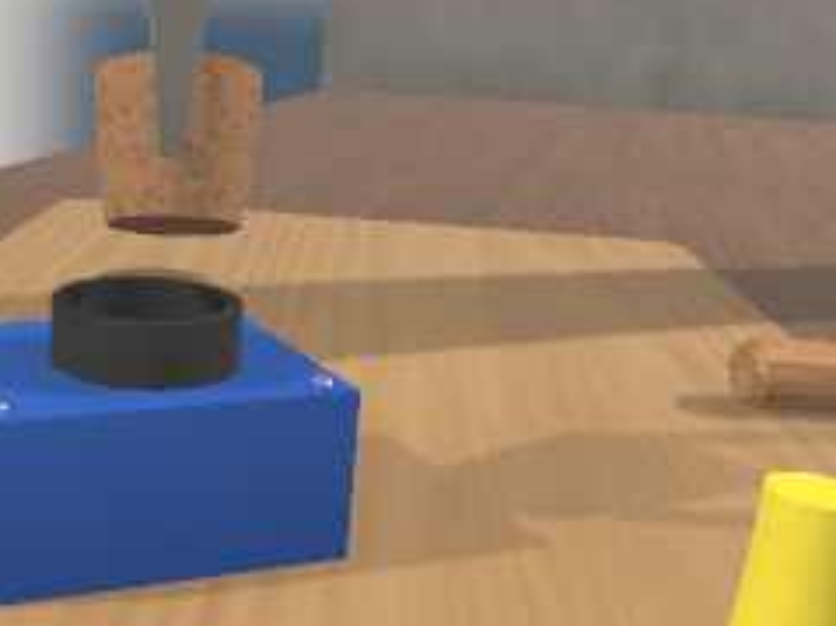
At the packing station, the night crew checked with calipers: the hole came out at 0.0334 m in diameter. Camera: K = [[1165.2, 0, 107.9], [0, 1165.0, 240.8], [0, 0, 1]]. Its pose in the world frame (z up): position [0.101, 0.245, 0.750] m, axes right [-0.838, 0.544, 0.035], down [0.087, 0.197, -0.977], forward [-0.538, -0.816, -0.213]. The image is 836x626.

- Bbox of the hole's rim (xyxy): [66, 278, 228, 321]
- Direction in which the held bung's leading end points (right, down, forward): [-0.04, 0.99, -0.14]

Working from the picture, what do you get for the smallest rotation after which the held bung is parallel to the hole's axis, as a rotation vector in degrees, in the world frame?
[-17, 12, 0]

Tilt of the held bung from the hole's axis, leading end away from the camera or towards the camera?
Towards
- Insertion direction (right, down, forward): [-0.03, 0.98, 0.21]

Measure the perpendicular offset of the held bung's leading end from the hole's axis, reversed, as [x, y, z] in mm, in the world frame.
[3.7, -2.7, 0.0]
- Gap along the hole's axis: 15 mm
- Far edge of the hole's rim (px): (148, 279)
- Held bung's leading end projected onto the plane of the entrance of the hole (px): (169, 299)
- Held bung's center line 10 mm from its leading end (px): (174, 178)
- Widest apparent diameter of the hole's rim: 162 px
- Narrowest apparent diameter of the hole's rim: 42 px

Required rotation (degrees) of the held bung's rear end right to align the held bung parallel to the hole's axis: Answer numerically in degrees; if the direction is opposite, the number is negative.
0.4

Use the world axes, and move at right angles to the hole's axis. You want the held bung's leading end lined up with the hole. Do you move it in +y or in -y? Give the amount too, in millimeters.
-y, 3 mm

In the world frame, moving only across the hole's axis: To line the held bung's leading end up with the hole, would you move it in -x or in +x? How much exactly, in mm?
+x, 4 mm
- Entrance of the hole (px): (146, 298)

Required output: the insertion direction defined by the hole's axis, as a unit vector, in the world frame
[0.00, 0.00, -1.00]
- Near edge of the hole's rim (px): (145, 321)
